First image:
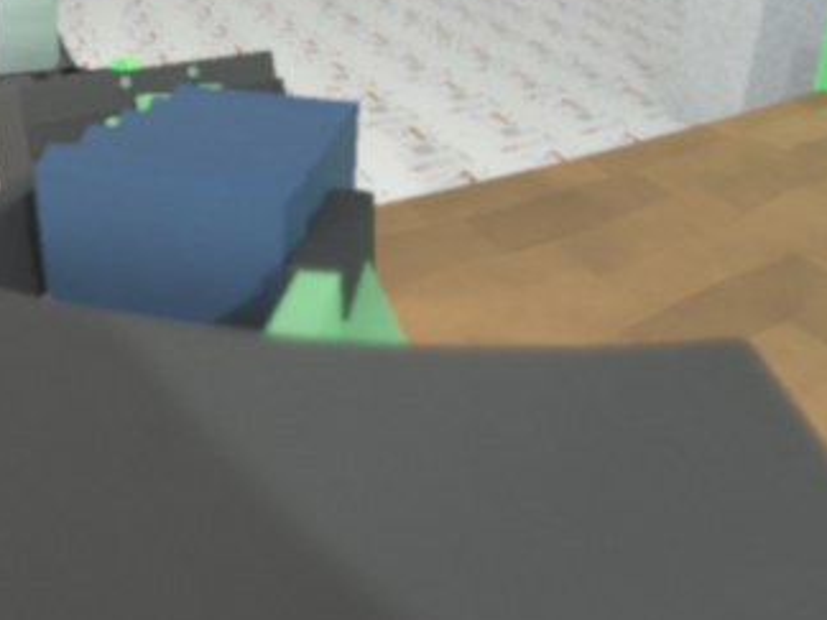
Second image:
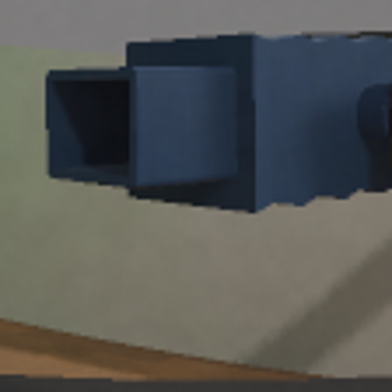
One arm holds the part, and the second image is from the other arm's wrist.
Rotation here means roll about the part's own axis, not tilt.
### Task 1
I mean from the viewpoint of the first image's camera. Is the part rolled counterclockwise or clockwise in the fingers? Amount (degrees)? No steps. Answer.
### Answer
clockwise, 2.5°
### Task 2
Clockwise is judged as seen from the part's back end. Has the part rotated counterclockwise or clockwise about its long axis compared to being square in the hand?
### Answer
clockwise
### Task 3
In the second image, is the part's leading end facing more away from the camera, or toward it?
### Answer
toward
